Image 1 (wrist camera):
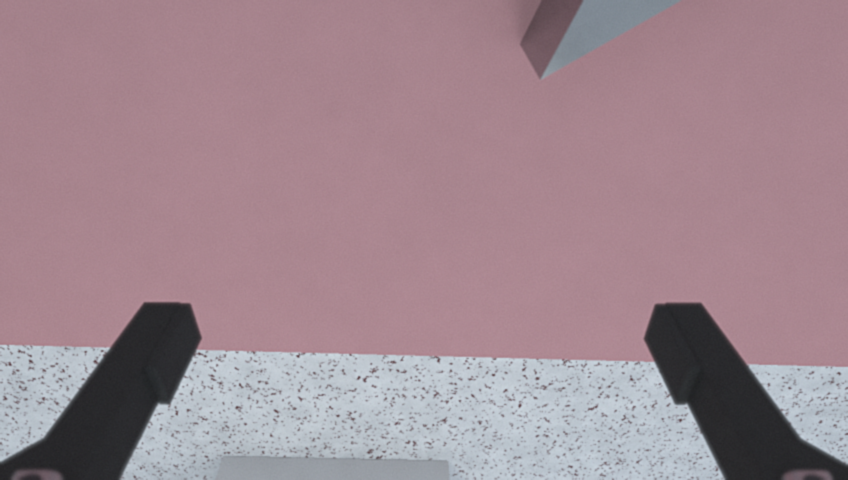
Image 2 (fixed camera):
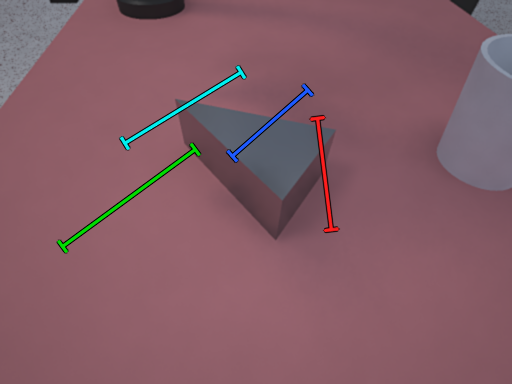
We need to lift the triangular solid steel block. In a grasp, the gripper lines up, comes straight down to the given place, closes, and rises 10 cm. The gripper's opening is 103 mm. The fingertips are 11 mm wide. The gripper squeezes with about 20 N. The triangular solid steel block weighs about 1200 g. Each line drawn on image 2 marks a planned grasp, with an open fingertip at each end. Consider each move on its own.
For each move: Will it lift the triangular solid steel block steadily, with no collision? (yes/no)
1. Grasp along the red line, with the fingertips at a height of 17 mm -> no
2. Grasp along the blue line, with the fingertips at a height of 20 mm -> no
